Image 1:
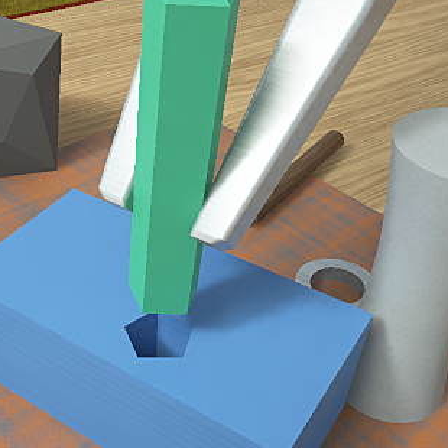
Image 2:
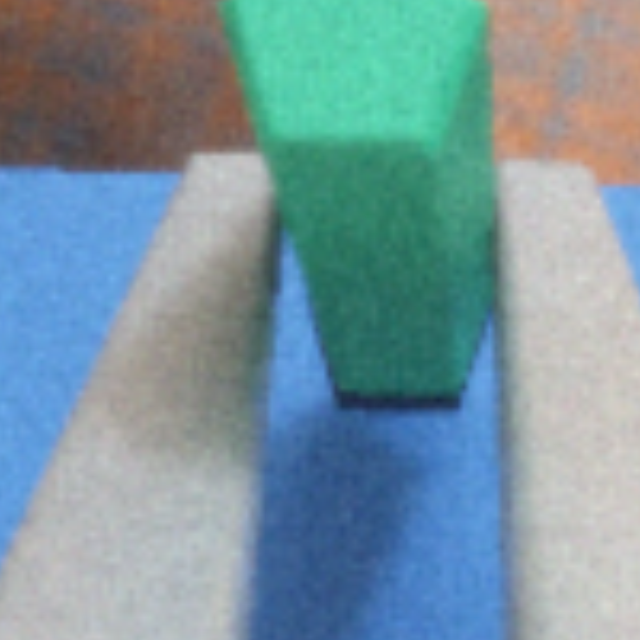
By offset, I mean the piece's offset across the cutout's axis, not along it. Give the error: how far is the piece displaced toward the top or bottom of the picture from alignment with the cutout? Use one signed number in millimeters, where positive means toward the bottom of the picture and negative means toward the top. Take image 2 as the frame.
+1.3 mm

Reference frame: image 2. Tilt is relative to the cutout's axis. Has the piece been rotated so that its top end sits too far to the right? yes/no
no

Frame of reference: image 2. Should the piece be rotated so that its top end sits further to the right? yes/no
yes
